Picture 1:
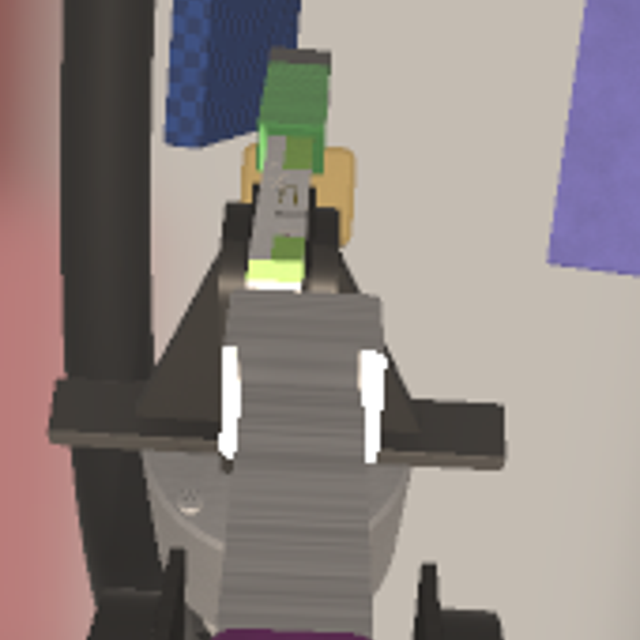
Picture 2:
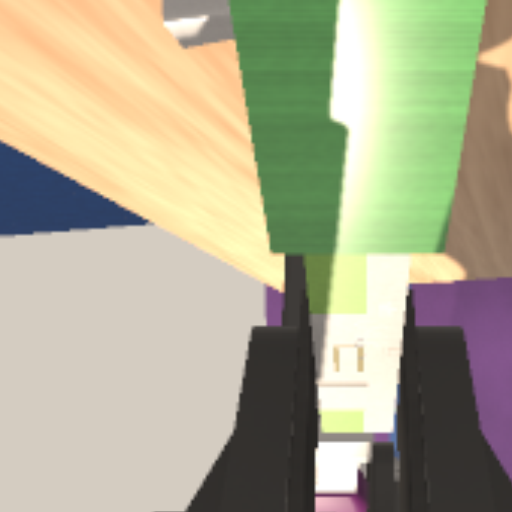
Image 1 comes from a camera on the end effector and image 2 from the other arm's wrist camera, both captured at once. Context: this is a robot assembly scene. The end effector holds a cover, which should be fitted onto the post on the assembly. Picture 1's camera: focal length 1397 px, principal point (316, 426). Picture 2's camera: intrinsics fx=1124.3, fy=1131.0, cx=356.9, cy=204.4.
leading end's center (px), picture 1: (303, 344)
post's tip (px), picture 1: (274, 276)
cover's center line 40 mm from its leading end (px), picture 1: (296, 565)
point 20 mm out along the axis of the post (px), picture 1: (267, 337)
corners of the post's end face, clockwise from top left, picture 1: (247, 259), (302, 262), (301, 294), (246, 290)
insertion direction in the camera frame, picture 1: [0.03, -0.52, 0.86]
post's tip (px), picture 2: (357, 410)
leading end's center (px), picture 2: (325, 402)
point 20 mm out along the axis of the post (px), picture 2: (357, 453)
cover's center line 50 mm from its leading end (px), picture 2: (326, 477)
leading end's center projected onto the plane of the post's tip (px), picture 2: (314, 275)
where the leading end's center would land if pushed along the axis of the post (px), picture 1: (316, 169)
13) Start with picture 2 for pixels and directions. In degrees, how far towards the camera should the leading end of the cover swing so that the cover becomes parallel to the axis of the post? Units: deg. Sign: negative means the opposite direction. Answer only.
+1
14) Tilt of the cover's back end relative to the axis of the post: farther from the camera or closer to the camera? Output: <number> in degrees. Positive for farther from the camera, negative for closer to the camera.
-1
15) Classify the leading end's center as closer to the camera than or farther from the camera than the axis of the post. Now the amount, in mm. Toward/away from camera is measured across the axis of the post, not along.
farther, 17.8 mm
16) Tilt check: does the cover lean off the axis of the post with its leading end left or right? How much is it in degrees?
right, 1°
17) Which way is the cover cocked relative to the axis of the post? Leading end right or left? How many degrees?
right, 1°
